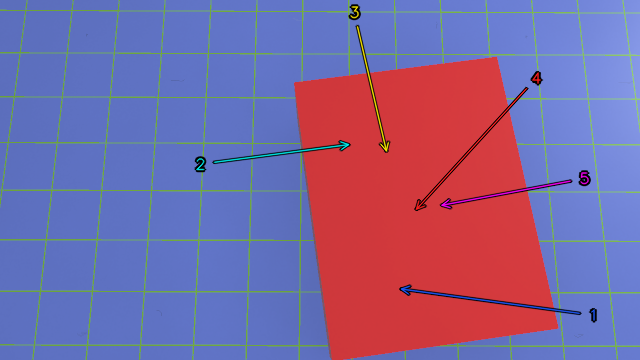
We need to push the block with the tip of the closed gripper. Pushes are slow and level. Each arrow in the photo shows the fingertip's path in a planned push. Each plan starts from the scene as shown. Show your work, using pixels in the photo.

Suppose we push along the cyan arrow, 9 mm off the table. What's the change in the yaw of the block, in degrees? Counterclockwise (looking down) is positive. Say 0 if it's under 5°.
Center of mass: (410, 211)
Path: (214, 162) to (348, 144)
Looking along the push, its line passes 27 mm left of the center of mass.
Pushing on the left turns it clockwise.
Answer: -25

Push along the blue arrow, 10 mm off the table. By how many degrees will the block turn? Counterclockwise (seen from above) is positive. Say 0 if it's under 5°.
Center of mass: (410, 211)
Path: (579, 313) to (401, 289)
Looking along the push, its line passes 24 mm left of the center of mass.
Pushing on the left turns it clockwise.
Answer: -29
